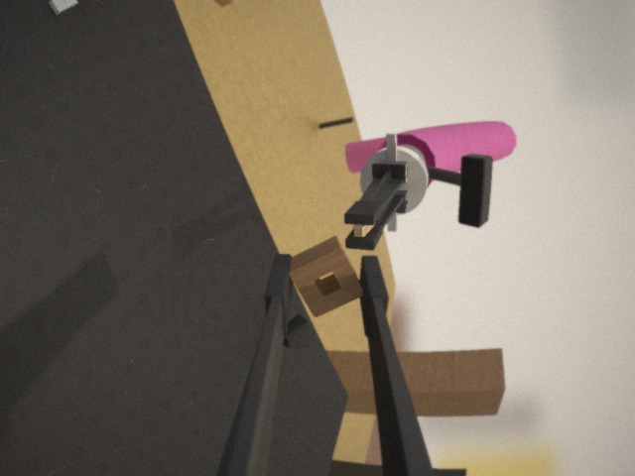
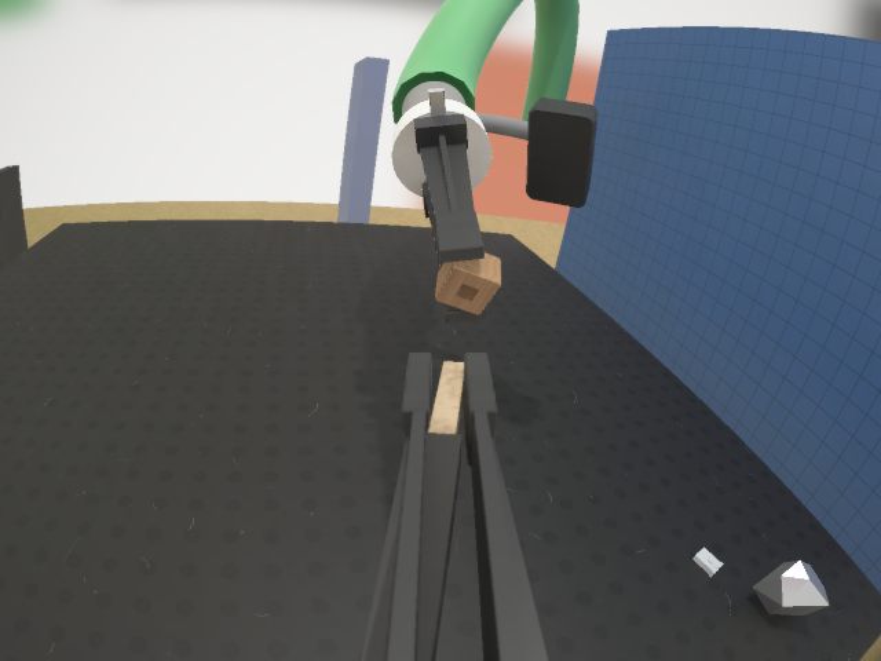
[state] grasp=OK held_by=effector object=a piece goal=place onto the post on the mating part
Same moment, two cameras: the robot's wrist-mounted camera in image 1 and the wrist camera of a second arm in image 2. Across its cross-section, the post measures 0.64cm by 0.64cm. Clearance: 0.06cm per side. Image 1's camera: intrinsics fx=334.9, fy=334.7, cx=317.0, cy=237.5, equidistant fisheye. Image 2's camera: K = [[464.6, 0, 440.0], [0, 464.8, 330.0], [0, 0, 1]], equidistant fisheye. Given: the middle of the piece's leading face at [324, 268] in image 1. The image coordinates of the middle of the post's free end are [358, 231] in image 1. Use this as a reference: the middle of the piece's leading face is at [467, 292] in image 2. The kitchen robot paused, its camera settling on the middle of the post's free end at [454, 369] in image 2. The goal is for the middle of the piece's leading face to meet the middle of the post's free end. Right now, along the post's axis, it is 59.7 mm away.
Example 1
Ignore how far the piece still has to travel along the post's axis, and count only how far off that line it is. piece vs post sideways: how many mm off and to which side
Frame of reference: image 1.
1.5 mm, right
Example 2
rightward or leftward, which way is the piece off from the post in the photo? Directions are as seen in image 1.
rightward
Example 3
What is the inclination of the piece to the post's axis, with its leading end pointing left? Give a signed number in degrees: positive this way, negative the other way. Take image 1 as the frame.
24
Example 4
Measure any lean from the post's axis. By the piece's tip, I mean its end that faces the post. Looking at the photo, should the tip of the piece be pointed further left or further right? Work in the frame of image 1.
It should be pointed further right.
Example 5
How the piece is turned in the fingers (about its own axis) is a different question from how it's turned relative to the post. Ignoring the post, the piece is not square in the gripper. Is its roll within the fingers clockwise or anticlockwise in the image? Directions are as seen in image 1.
Anticlockwise
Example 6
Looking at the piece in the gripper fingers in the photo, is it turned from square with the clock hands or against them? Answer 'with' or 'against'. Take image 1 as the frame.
against
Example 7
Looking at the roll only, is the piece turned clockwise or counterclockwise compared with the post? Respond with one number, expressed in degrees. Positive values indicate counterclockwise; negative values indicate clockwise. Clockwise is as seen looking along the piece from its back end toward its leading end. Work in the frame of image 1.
25
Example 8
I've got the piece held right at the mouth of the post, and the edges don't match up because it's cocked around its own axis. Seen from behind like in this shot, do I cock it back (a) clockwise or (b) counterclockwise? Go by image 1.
a
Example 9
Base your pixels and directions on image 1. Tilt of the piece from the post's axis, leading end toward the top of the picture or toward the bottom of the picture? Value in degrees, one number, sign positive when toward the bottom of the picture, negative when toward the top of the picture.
-1
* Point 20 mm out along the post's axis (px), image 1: [348, 241]
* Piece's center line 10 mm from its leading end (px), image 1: [326, 278]
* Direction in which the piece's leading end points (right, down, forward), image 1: [-0.05, -0.30, 0.95]
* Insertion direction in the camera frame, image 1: [0.36, -0.27, 0.89]
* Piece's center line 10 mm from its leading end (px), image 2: [468, 276]
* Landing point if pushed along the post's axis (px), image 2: [454, 365]
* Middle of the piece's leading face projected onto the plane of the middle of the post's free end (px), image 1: [360, 231]
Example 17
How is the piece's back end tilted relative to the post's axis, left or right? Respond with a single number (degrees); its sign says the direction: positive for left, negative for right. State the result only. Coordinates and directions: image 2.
4
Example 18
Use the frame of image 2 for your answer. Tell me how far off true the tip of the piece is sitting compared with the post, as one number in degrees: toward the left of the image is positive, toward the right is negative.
-4°
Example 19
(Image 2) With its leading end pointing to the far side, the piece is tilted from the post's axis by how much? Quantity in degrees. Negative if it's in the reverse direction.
24
